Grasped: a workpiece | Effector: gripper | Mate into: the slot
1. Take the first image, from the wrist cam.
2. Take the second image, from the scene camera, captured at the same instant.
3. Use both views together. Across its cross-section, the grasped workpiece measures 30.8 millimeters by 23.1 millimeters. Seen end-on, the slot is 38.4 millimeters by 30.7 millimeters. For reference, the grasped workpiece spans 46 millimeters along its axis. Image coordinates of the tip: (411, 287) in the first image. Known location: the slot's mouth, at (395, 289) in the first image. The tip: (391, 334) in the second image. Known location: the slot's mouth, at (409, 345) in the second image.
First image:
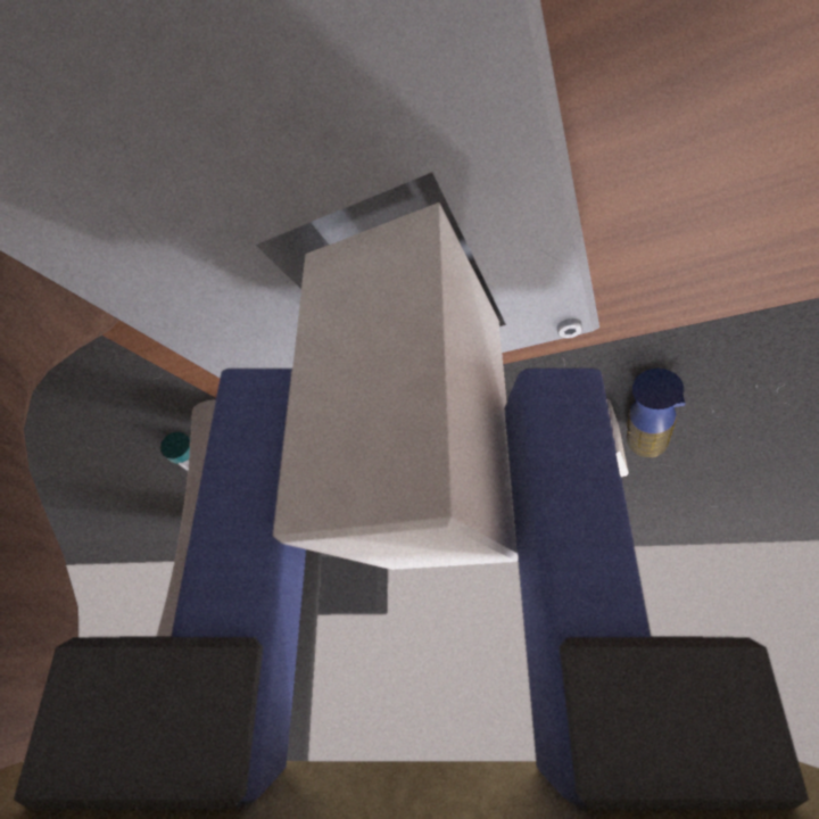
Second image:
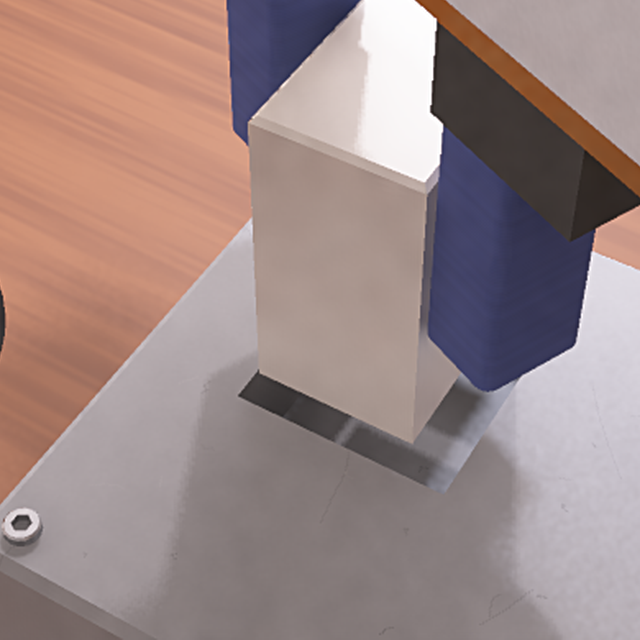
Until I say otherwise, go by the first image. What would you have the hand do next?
Shift the workpiece 2.9 mm left. Then slide it straight in.
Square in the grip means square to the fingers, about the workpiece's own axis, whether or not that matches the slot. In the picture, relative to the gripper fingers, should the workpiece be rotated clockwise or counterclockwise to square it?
It should be rotated clockwise.
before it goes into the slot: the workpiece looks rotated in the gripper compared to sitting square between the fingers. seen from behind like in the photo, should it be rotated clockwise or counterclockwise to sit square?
clockwise
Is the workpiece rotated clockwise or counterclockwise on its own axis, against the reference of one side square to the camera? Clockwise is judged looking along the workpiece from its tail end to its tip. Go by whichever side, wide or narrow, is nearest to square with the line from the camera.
counterclockwise
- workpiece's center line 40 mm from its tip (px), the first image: (412, 508)
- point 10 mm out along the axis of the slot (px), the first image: (394, 336)
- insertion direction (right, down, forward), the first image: [0.00, -0.91, 0.41]
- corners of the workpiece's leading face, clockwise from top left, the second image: (375, 239), (509, 295), (409, 440), (267, 374)
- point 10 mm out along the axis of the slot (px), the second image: (412, 296)
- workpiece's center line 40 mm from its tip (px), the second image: (400, 114)
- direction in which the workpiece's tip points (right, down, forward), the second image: [0.00, 0.70, 0.71]
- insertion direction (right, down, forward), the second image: [0.00, 0.70, 0.72]
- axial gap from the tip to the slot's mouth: 0.2 mm
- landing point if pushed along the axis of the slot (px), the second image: (391, 335)
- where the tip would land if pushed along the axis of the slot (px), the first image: (411, 286)
